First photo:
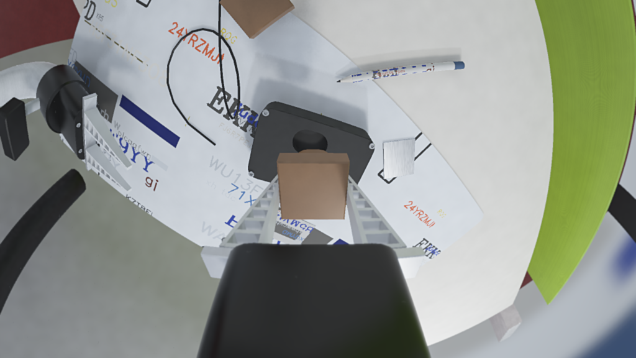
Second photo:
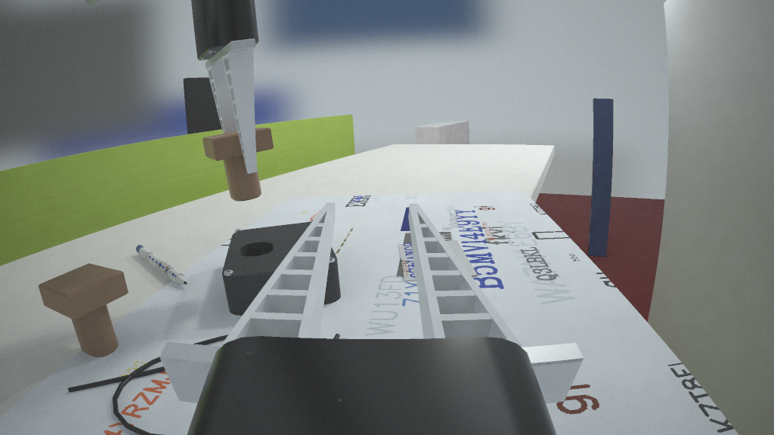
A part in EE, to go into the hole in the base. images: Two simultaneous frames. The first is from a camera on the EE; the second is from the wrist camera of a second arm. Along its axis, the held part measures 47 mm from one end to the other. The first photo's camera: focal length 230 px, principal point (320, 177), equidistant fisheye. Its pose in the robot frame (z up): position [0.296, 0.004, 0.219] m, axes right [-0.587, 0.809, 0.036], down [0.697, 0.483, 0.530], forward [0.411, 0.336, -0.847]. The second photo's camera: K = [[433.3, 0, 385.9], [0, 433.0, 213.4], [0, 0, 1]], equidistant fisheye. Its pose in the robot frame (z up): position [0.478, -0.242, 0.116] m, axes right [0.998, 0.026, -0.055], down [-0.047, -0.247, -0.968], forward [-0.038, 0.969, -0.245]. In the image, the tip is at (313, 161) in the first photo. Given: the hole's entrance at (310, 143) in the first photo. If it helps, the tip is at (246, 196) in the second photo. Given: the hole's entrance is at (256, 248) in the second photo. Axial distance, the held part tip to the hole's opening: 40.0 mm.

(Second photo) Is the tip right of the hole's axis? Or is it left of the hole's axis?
Left

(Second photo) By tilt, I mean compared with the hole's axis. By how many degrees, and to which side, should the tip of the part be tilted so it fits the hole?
4° to the left

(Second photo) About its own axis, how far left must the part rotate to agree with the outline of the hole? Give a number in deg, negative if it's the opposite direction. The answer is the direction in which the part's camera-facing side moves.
18

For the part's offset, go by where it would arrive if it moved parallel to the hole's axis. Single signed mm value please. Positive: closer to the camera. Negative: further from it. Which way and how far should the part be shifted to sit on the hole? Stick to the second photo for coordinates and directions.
2.2

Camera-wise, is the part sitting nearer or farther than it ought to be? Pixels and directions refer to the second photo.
farther

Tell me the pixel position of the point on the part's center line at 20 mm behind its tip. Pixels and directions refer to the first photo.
(313, 173)

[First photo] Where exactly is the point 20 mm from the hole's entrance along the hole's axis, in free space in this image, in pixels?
(309, 152)

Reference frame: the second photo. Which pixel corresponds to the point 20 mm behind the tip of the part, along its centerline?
(241, 170)

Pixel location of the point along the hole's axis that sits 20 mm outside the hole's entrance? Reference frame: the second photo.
(252, 223)

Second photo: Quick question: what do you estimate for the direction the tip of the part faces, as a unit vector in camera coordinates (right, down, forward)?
[0.11, 0.95, 0.29]

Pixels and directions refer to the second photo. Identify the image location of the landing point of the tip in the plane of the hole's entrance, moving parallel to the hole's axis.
(253, 248)

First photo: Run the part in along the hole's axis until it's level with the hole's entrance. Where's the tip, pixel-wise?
(313, 141)
